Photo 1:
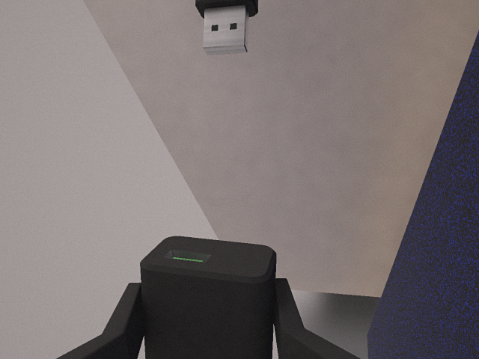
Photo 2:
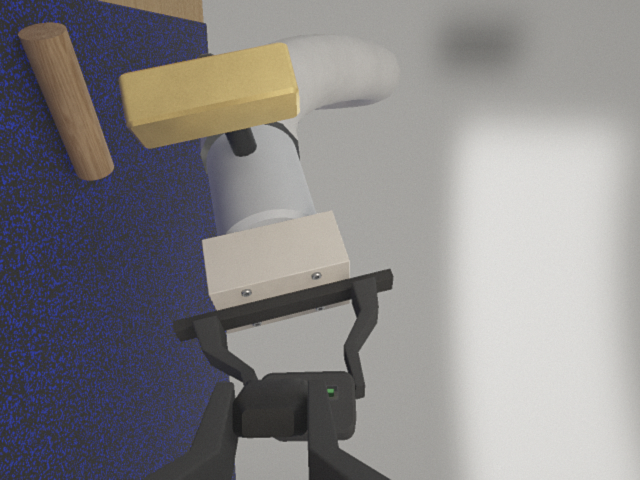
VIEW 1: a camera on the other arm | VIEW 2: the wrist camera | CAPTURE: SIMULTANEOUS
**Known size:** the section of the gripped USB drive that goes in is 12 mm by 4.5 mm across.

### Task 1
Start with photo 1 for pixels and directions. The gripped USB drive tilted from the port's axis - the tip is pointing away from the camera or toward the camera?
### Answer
toward
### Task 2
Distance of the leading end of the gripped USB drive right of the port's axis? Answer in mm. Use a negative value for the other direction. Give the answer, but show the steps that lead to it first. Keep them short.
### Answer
Tip at [225, 50], port at [188, 256]
Gap along the axis ≈ 60.4 mm
Pushed straight in, it lands at [224, 249]
Its miss has a component of 36.1 px right
Scale that way ≈ 3.2 px/mm
Offset = 36.1 / 3.2 = 11.3 mm
Final answer: 11.3
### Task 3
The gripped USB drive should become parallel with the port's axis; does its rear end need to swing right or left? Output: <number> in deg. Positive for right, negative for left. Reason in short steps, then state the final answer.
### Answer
Tip at [225, 50]
10 mm back along its center line: [226, 17]
If it were straight, that would be at [225, 12]
The difference has a component of 1.9 px right
At about 3.59 px/mm, that's 1.9 / 3.59 = 0.5 mm
Its rear end leans asin(0.5 / 10) = 3° that way, so its tip points left
Final answer: -3
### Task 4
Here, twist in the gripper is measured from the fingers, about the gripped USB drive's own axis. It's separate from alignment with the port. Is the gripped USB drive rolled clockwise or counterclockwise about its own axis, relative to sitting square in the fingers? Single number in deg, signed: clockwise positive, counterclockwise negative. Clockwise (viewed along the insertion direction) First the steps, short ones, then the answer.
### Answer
Across its tip, its midline runs from [204, 52] to [246, 49]
Square in the fingers, that would run from [204, 52] to [246, 49]
So it's rolled about 0°
Final answer: 0
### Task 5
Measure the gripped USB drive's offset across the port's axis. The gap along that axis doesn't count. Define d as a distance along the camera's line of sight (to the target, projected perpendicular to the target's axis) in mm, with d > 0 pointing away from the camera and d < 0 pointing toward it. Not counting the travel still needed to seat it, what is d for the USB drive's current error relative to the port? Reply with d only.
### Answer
4.3
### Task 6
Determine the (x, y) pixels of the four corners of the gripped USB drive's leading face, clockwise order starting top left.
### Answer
[202, 48], [244, 45], [247, 52], [207, 55]
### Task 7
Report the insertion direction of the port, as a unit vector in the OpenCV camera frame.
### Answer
[-0.01, 0.97, 0.25]
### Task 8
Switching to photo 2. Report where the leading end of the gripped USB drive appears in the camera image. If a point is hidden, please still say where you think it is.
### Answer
[279, 387]
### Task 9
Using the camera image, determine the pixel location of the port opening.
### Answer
[321, 393]
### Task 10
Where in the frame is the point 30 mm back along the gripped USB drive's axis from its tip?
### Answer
[270, 413]
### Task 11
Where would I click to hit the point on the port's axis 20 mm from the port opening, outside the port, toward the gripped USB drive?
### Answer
[319, 384]
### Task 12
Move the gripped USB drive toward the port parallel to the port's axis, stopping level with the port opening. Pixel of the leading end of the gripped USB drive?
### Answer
[298, 413]
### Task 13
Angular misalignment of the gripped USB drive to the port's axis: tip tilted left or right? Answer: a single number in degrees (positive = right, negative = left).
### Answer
-4
